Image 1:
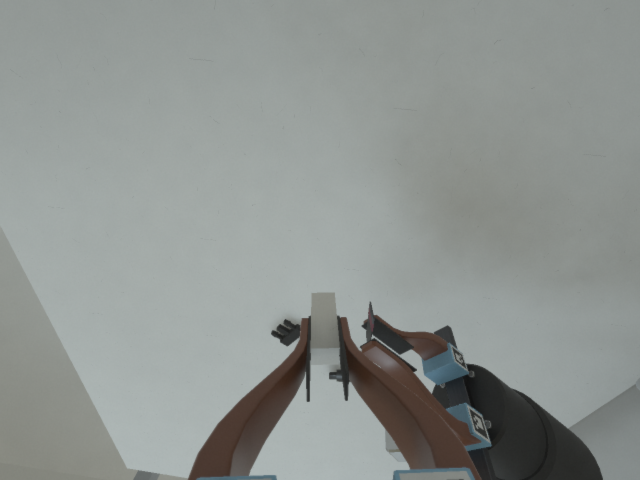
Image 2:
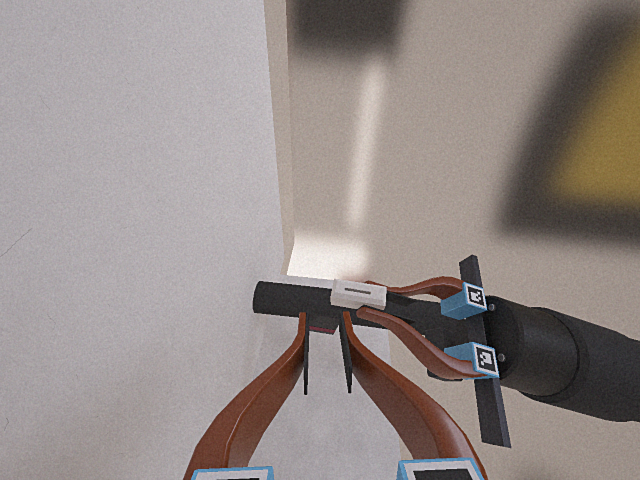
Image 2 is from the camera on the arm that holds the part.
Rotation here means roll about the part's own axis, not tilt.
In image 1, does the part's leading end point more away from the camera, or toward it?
toward

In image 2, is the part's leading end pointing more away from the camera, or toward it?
away

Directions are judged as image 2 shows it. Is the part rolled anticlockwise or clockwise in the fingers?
clockwise
